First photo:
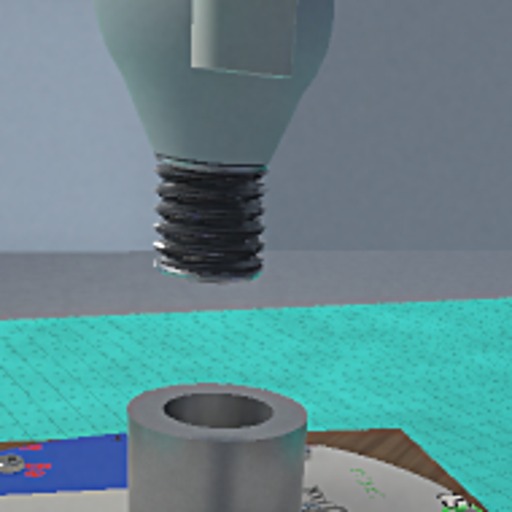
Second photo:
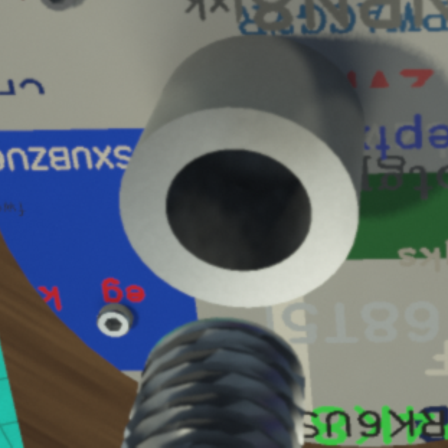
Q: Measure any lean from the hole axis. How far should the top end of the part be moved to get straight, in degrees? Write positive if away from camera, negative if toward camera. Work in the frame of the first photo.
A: +3°

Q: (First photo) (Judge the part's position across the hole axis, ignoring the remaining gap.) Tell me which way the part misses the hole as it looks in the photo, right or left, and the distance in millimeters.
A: Left, 2.2 millimeters

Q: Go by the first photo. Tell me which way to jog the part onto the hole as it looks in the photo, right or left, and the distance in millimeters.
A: Right, 2.2 millimeters

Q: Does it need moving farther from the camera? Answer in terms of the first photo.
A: Yes.
